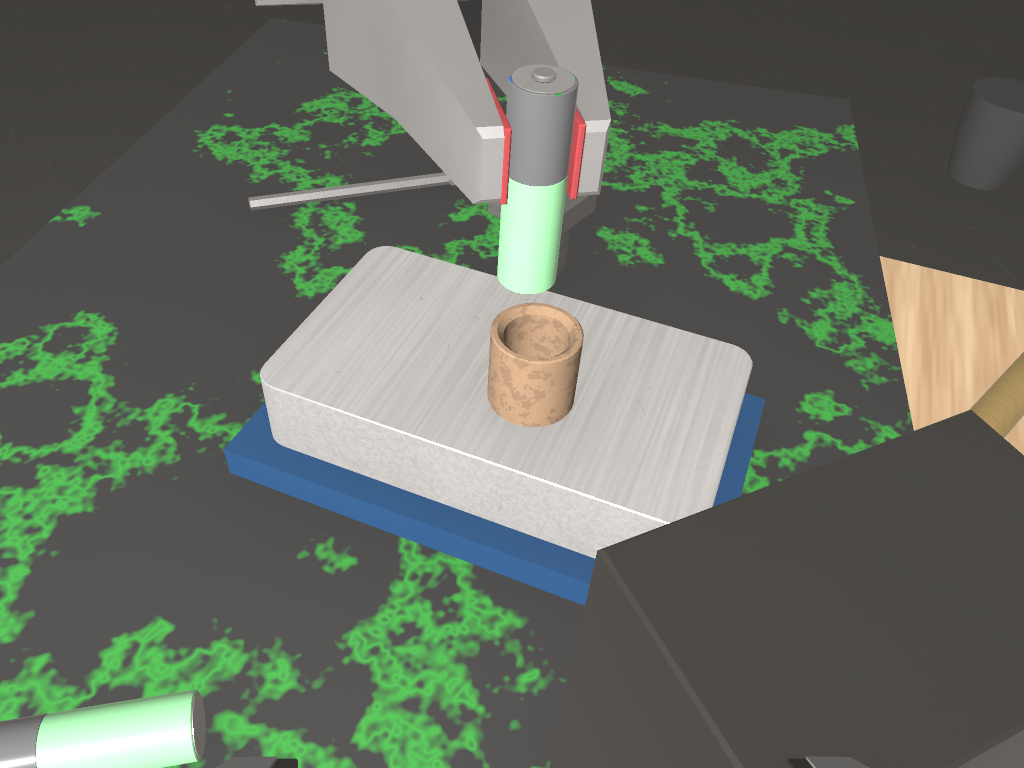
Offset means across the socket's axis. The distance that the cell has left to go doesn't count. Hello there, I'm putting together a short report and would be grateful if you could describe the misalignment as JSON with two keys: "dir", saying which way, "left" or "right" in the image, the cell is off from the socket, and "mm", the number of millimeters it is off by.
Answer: {"dir": "left", "mm": 3.9}
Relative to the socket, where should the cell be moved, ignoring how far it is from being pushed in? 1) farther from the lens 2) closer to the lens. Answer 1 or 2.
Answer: 2
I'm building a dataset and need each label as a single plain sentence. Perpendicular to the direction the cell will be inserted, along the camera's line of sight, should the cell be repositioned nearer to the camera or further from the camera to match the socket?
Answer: It should be repositioned nearer to the camera.
